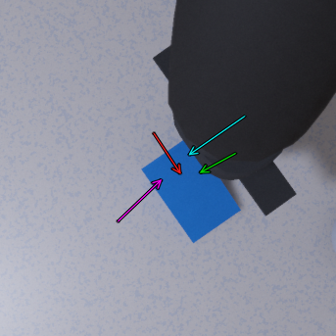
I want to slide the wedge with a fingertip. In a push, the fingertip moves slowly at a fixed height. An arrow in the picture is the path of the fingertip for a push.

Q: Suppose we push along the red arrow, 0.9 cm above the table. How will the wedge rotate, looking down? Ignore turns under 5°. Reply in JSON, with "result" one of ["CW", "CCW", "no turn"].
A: {"result": "no turn"}
